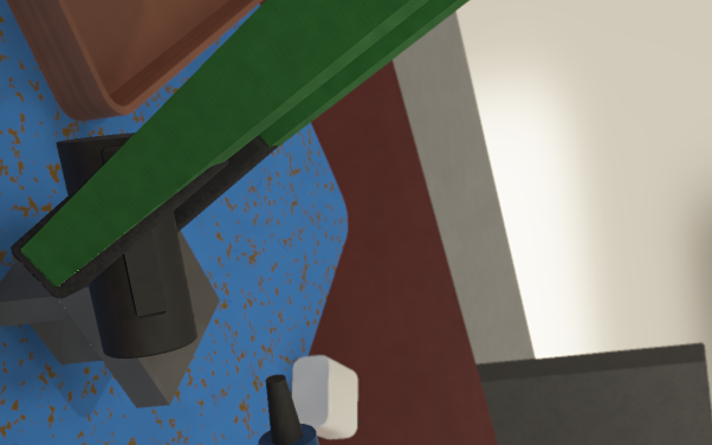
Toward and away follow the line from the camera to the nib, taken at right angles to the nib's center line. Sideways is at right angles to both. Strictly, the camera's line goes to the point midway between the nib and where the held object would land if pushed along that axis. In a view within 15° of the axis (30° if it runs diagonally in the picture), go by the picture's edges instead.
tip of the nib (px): x=275, y=378
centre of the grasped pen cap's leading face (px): x=151, y=345
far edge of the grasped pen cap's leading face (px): x=151, y=334
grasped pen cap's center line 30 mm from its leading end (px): x=109, y=144
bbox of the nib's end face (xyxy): [265, 374, 285, 383]
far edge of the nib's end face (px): x=274, y=375
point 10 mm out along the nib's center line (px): x=263, y=319
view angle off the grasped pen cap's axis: 76°
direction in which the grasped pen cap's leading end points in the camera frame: [0.08, 0.96, 0.27]
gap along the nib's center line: 7 mm
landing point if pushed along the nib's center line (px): x=162, y=386
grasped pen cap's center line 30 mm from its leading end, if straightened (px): x=101, y=149
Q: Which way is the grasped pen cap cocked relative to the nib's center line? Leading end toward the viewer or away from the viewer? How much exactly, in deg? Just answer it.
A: toward, 7°
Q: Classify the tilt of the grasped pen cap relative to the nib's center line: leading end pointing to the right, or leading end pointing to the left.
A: left
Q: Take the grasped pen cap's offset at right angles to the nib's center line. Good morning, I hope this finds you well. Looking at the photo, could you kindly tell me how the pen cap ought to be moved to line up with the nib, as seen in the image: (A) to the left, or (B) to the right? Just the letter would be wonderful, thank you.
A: B
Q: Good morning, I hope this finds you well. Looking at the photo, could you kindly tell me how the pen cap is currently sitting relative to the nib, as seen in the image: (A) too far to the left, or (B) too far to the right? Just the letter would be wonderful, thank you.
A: A
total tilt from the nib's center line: 7°
